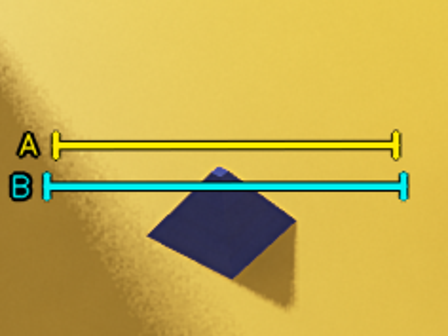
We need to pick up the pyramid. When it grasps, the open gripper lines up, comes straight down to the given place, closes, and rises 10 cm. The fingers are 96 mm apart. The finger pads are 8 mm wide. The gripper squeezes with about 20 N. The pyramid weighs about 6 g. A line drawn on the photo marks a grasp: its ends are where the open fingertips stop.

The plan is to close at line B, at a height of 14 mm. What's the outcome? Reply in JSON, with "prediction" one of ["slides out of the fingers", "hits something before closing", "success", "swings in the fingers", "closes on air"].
{"prediction": "slides out of the fingers"}
